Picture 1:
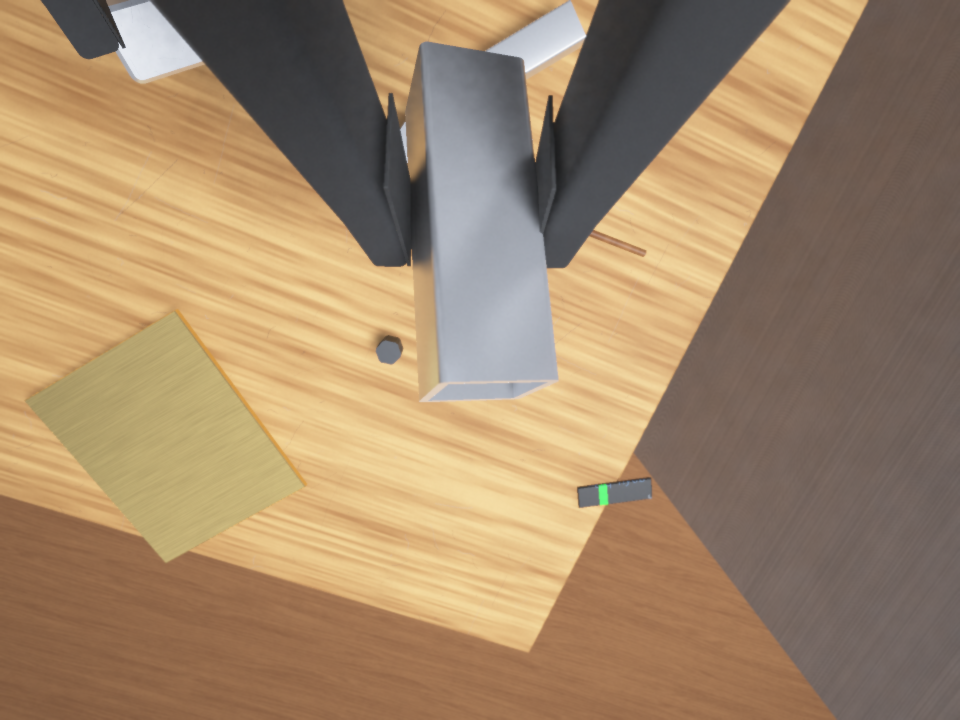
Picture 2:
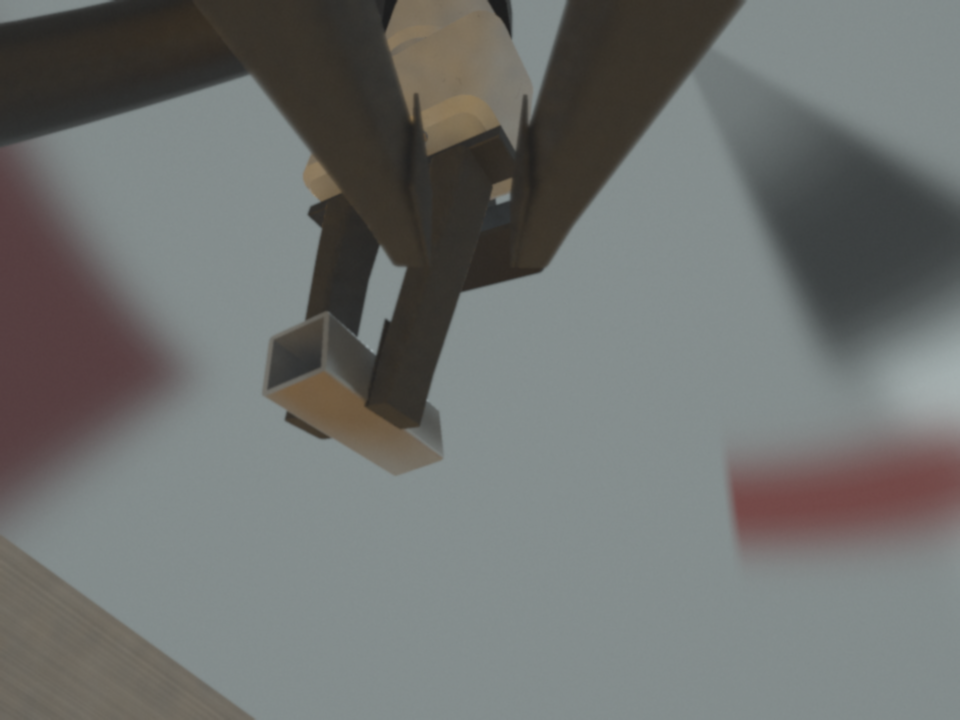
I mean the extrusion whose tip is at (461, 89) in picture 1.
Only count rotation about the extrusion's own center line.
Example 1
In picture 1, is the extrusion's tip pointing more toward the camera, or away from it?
away
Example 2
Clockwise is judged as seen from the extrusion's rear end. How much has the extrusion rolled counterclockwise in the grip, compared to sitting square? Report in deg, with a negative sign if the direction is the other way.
-16
